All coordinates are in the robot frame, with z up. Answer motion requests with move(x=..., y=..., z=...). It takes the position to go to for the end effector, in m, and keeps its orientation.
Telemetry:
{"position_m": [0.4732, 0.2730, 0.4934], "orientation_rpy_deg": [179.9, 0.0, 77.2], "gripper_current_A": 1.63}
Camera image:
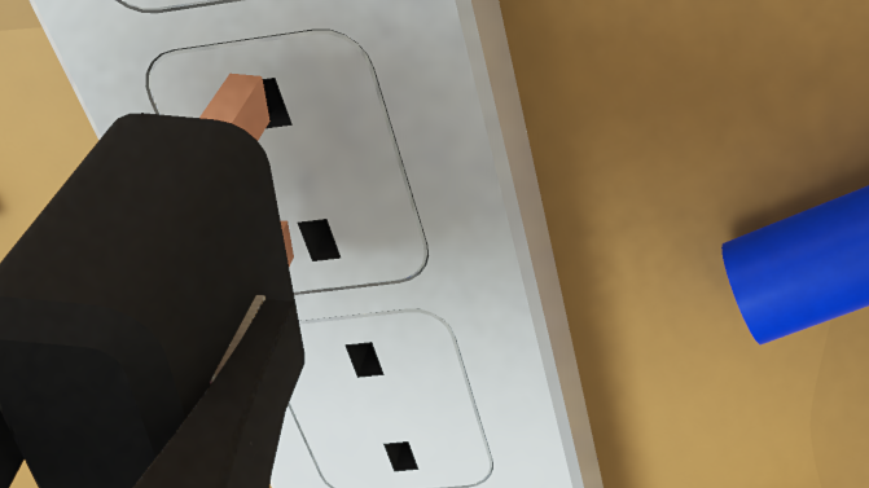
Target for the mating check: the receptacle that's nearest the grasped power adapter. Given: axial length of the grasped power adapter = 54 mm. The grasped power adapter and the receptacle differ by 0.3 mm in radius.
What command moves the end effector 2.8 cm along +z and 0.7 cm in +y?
move(x=0.4732, y=0.2800, z=0.5214)
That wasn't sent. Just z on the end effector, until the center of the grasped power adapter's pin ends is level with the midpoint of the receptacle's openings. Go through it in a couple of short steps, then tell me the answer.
Now at [0.4732, 0.2730, 0.4934]
Move by [0.0000, 0.0000, -0.0081]
x: 0.4732 + 0.0000 = 0.4732
y: 0.2730 + 0.0000 = 0.2730
z: 0.4934 - 0.0081 = 0.4853
Answer: move(x=0.4732, y=0.2730, z=0.4853)
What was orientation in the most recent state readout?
[179.9, 0.0, 77.2]
